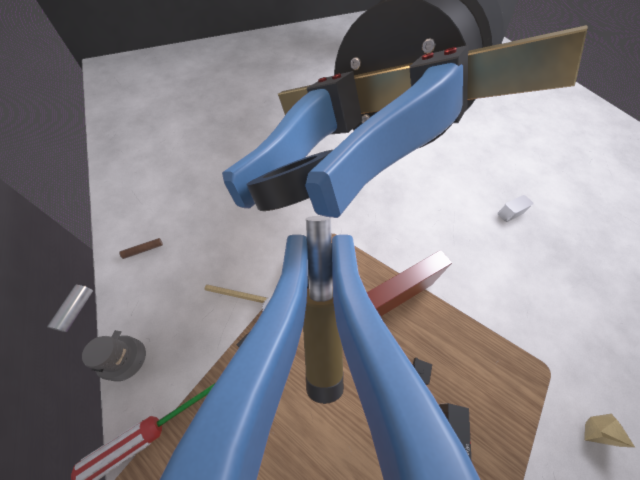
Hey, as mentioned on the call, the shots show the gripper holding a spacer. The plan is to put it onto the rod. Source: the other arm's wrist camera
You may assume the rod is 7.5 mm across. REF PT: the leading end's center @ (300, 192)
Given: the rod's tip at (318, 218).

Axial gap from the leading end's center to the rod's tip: 7.1 mm
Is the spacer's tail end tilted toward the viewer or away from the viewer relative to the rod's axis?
Toward
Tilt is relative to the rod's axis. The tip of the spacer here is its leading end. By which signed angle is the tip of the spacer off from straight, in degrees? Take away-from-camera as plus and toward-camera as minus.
+4°
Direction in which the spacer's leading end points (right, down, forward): [0.34, 0.87, 0.34]
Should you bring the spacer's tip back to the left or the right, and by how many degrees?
The left, 18°
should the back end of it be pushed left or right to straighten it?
right
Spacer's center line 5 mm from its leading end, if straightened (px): (299, 175)
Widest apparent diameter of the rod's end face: 25 px
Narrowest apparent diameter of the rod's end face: 5 px
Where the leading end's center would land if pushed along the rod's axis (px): (301, 215)
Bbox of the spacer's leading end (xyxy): [258, 175, 342, 211]
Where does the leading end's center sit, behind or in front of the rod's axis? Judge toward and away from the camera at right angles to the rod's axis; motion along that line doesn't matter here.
Behind
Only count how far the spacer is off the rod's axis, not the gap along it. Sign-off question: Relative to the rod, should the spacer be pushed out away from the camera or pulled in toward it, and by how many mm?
In toward the camera, 6.1 mm
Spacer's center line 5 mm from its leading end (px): (294, 176)
